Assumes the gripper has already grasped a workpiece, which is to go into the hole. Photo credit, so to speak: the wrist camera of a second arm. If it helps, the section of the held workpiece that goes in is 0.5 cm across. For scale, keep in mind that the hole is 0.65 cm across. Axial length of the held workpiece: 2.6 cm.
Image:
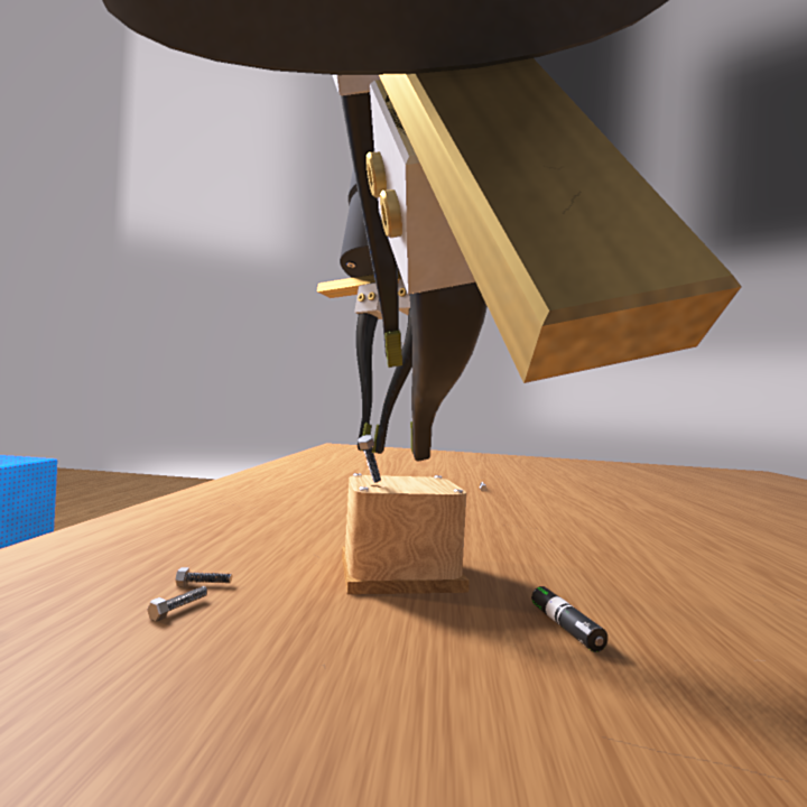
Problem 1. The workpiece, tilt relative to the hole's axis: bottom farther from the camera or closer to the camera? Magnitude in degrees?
Can't tell exactly from this view: probably between 2° closer and 28° farther. A closer look or another angle would help.
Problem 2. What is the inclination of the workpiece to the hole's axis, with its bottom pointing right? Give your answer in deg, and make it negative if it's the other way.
17
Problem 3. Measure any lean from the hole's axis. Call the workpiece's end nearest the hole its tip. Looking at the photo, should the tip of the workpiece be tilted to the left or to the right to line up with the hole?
To the left.
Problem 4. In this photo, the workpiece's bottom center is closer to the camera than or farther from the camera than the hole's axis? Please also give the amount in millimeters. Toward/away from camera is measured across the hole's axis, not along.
Hard to tell from this view: probably between 14.0 mm closer and 1.0 mm farther. I'd look again from closer, or from another side.
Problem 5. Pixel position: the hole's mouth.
[377, 485]
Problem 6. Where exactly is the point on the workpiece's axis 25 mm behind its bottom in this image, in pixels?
[365, 440]
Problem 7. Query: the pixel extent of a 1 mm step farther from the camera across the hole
0.3
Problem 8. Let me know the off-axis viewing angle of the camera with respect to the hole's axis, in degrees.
80°
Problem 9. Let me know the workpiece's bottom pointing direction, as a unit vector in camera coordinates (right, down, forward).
[0.23, 0.91, 0.35]
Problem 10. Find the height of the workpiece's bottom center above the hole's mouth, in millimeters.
3.1 mm
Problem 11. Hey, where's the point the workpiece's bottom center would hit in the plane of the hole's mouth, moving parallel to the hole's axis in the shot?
[377, 486]
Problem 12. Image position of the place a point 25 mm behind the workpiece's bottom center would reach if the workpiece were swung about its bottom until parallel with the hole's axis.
[379, 435]
